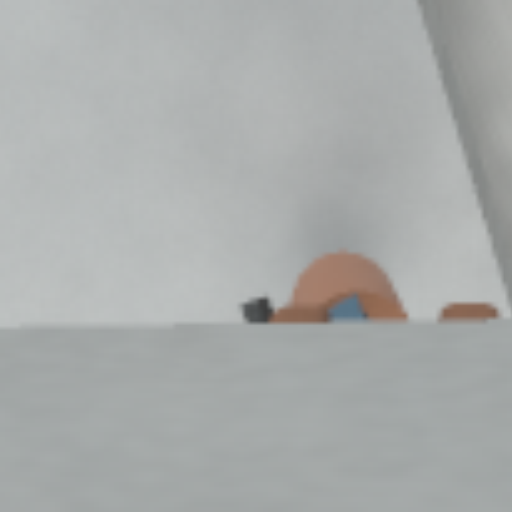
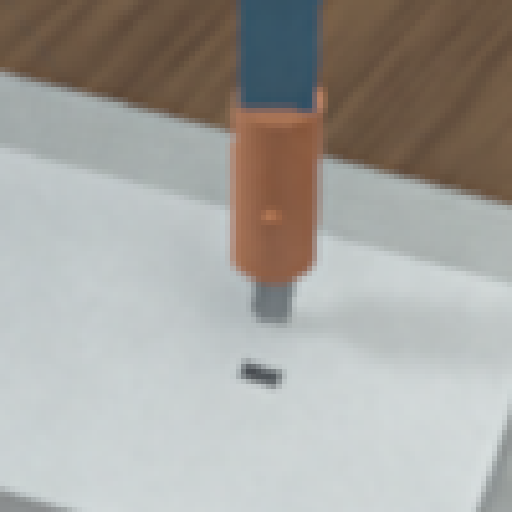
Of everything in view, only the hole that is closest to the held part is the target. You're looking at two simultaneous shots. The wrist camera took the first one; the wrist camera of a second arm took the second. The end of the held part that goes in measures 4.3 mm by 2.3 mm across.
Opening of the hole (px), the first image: (262, 324)
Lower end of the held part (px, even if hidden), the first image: (339, 290)
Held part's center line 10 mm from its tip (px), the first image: (345, 309)
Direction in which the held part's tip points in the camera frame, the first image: [-0.08, 0.11, 0.99]
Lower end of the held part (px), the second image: (272, 319)
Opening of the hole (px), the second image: (260, 374)
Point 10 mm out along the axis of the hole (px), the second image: (265, 314)
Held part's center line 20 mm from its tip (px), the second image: (275, 173)
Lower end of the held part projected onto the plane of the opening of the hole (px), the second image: (272, 321)
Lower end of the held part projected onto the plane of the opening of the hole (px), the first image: (339, 289)

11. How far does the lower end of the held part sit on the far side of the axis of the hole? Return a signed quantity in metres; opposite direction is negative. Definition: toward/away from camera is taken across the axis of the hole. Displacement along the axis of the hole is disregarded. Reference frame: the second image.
0.0074

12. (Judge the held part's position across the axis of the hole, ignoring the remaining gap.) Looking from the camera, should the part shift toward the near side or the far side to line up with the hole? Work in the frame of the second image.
Near side

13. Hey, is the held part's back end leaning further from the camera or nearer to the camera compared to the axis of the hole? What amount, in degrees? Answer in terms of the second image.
9° further

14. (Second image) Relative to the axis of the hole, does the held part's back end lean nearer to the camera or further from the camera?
Further

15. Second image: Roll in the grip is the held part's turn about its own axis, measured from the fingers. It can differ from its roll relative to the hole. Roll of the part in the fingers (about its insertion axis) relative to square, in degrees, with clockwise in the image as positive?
-30°

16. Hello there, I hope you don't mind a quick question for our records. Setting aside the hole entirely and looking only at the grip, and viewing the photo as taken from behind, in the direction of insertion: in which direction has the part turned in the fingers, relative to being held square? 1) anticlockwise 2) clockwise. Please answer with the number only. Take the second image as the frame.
1

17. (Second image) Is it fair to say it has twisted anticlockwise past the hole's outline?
Yes

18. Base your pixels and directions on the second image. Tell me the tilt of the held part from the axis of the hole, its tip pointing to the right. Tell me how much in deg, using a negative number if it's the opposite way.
3

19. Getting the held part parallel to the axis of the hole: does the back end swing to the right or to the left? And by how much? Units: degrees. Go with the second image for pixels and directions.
3° right

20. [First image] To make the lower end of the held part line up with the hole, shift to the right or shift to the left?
Left

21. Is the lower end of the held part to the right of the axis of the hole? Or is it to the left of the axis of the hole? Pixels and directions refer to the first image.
Right
